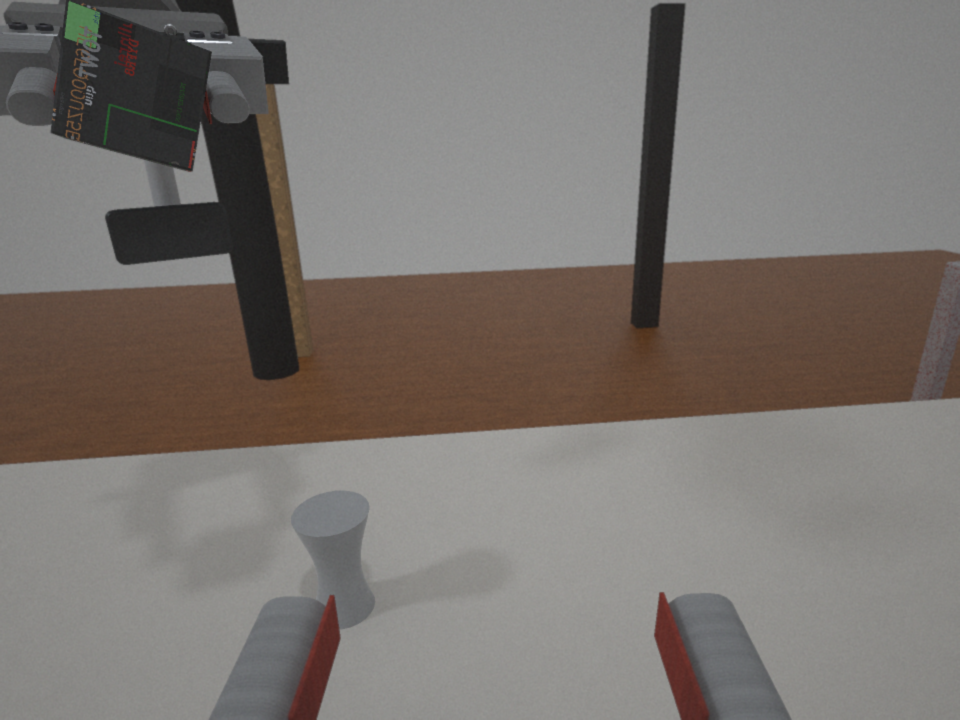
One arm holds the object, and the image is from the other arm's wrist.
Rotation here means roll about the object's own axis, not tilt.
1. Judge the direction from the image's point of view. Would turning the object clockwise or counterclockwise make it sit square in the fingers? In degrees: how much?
19.3° counterclockwise
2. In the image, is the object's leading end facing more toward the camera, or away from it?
Toward
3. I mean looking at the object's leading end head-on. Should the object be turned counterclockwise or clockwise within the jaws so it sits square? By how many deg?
19.3° counterclockwise
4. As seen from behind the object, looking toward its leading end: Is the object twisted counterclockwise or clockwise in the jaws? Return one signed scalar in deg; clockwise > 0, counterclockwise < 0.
-19.3
